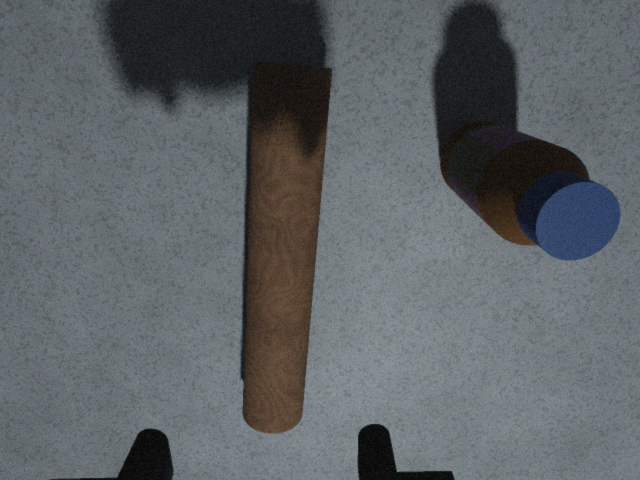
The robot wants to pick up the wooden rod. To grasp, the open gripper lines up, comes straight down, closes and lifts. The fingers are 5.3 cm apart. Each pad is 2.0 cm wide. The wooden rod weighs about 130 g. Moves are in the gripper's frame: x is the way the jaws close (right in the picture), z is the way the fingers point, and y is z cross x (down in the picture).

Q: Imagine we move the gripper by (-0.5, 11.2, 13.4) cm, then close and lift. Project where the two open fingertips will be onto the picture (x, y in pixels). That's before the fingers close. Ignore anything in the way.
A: (248, 424) and (331, 422)

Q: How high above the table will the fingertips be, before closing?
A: 1.6 cm

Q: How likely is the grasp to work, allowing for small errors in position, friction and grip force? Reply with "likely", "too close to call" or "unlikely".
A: unlikely

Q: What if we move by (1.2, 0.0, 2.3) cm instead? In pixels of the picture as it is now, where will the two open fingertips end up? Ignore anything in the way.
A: (227, 398) and (387, 395)

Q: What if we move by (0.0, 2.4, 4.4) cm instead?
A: (212, 412) and (347, 409)

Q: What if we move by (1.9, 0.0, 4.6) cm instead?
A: (257, 356) and (398, 353)
